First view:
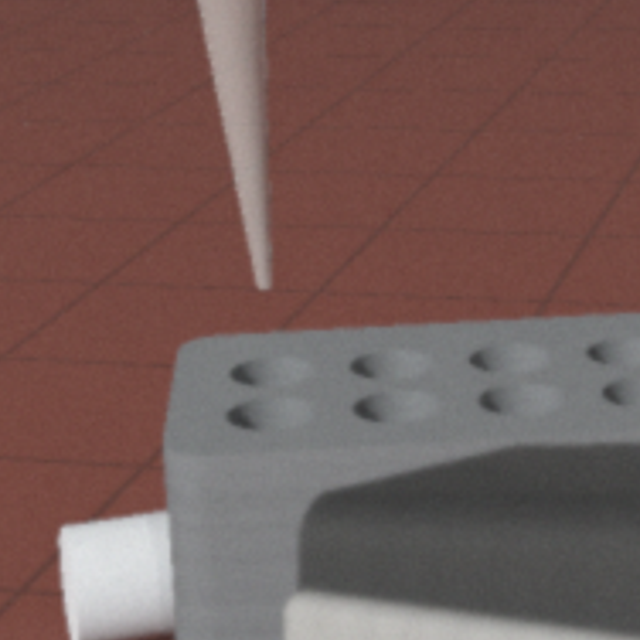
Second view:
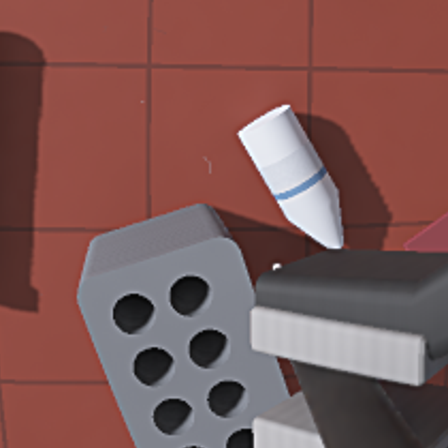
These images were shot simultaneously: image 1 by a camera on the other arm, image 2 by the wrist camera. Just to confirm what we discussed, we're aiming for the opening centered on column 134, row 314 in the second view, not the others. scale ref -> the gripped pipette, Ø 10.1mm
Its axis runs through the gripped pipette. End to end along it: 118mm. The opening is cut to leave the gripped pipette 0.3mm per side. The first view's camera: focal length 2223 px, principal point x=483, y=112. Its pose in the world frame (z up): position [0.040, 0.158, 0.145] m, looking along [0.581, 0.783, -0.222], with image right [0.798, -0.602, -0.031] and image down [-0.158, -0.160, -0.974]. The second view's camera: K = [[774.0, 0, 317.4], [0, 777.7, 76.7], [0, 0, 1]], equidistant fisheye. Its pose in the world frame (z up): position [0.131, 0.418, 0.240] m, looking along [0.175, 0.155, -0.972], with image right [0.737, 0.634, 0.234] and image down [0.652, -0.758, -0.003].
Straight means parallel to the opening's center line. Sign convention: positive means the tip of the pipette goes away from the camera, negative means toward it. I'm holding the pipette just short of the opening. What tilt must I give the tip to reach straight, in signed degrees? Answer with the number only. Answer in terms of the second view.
-3

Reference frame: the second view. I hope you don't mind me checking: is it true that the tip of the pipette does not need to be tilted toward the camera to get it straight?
No

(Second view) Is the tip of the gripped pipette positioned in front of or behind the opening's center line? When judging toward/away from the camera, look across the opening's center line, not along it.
in front

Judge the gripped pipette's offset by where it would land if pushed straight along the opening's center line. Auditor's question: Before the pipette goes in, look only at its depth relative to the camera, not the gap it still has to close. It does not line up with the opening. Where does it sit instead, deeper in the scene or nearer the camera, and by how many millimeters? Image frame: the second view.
Nearer the camera, 0.8 mm

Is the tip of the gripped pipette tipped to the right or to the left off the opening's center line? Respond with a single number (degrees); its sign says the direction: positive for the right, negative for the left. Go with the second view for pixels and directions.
4

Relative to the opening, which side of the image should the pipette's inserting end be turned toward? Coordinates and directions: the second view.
Left
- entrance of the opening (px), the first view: x=271, y=413
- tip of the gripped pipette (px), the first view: x=265, y=286
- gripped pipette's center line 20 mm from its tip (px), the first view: x=248, y=144
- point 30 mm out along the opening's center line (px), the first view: x=257, y=166
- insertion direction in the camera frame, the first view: [0.03, 0.97, 0.22]
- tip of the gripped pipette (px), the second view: x=277, y=267
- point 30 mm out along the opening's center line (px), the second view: x=135, y=355
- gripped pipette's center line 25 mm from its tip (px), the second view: x=289, y=291
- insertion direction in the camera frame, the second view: [-0.23, 0.00, 0.97]
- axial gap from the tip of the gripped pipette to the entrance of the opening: 4.2 mm
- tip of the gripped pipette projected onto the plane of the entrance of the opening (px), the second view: x=274, y=263
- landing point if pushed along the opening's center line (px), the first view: x=266, y=316
